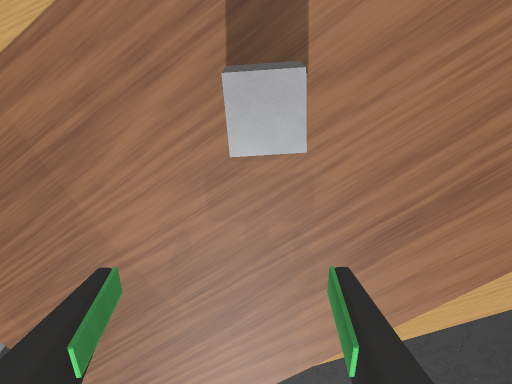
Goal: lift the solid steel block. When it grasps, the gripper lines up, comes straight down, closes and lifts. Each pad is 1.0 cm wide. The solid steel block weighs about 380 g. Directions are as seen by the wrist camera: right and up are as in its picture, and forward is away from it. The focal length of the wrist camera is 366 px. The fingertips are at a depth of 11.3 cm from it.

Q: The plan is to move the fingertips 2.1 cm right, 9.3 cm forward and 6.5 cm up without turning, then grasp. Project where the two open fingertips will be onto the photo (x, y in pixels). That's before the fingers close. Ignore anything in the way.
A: (218, 124) and (332, 124)

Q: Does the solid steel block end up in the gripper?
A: Yes
